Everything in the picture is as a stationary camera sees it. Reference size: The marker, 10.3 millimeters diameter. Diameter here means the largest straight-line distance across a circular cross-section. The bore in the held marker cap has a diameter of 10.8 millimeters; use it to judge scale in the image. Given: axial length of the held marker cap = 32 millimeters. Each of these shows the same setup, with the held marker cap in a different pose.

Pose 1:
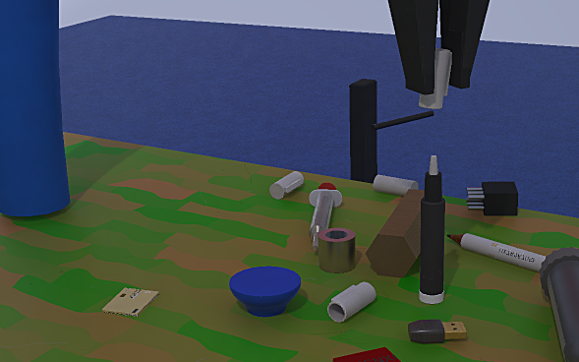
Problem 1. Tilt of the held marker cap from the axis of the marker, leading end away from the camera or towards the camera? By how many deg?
Towards, 5°
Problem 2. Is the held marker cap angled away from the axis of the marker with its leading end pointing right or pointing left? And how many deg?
Left, 7°
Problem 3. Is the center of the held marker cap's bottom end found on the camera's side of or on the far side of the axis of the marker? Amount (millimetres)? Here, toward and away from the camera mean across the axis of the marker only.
Far side, 5.2 mm
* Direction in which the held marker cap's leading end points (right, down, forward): [-0.07, 0.95, 0.29]

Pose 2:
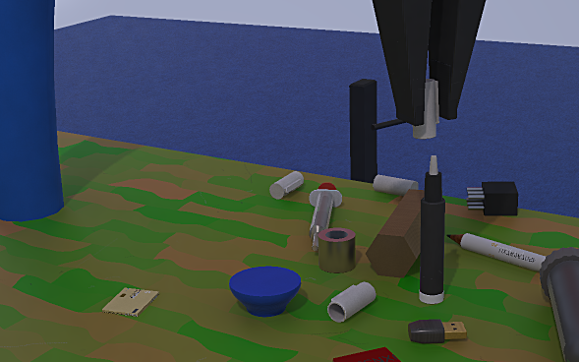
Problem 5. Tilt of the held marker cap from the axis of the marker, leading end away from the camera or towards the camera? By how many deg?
Towards, 4°
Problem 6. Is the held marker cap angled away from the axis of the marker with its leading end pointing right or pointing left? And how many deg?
Right, 3°
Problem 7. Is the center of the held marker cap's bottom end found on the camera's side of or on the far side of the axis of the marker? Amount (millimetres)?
Far side, 7.5 mm
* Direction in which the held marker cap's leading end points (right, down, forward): [0.10, 0.95, 0.28]

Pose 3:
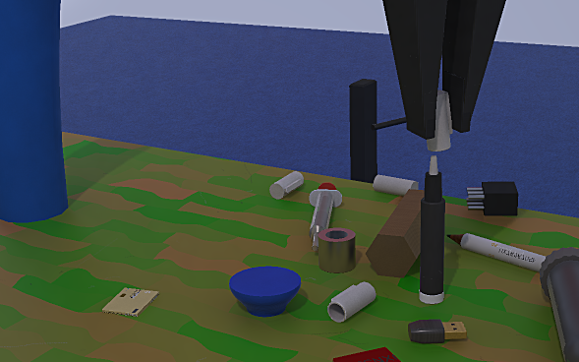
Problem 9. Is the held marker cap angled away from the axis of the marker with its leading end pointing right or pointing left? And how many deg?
Right, 7°
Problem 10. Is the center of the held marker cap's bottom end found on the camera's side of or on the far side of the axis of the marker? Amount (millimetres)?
Far side, 3.4 mm
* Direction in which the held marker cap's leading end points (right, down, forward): [0.19, 0.92, 0.33]

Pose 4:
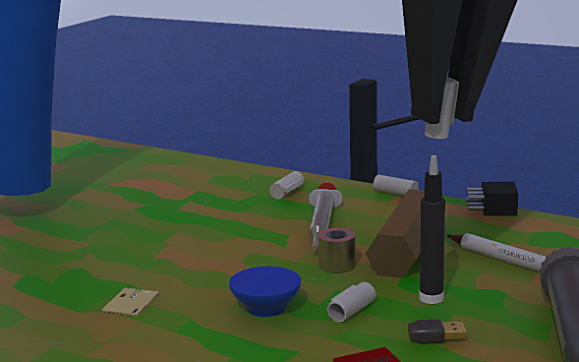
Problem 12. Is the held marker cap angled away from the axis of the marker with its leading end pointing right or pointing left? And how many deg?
Left, 7°
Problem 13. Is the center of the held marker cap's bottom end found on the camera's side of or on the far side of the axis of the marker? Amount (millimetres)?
Camera's side, 1.7 mm
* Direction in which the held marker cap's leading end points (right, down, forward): [-0.05, 0.93, 0.37]

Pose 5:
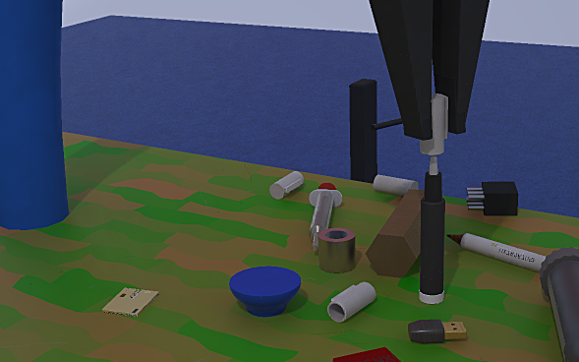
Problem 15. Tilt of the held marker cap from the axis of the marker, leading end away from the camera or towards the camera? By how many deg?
0°
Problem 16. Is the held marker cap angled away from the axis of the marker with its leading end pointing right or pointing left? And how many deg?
0°
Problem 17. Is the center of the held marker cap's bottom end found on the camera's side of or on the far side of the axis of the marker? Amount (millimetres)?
Camera's side, 1.4 mm
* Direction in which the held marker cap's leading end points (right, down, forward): [0.06, 0.93, 0.35]

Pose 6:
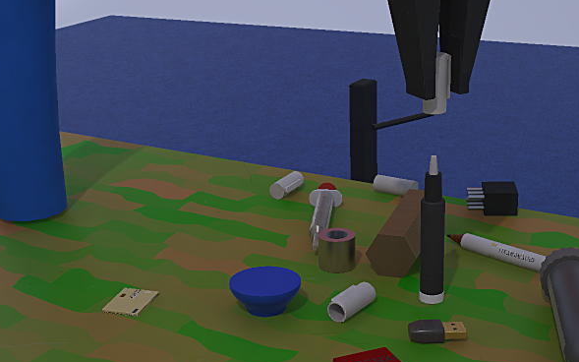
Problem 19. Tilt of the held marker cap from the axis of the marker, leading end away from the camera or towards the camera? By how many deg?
0°
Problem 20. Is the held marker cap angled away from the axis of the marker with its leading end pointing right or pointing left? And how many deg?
0°
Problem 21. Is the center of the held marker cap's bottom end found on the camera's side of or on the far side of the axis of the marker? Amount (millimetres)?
0.0 mm
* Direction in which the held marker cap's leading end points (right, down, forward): [0.06, 0.93, 0.35]

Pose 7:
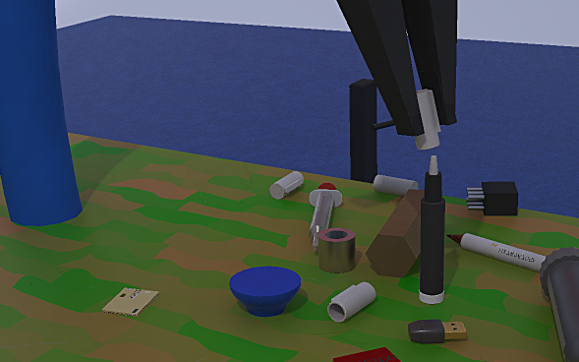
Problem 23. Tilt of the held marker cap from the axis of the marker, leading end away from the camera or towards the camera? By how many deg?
Towards, 5°
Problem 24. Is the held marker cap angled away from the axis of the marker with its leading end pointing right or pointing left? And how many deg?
Right, 12°
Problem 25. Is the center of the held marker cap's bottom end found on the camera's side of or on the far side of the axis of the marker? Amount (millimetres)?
Far side, 4.9 mm
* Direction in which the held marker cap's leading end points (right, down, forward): [0.25, 0.94, 0.22]

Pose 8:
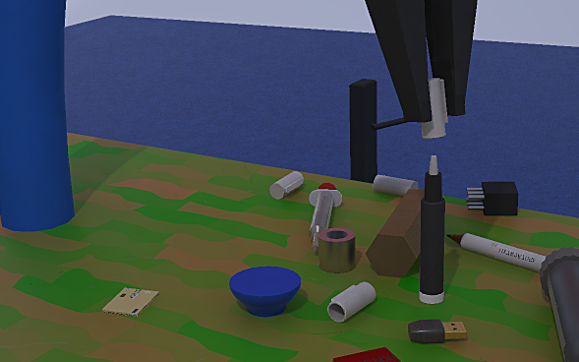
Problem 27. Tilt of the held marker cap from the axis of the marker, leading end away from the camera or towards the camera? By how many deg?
Towards, 9°
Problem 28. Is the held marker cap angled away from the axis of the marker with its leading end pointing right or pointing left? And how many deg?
Right, 7°
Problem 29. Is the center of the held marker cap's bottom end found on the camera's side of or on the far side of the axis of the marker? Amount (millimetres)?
Camera's side, 0.2 mm
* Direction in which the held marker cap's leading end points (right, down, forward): [0.14, 0.97, 0.18]
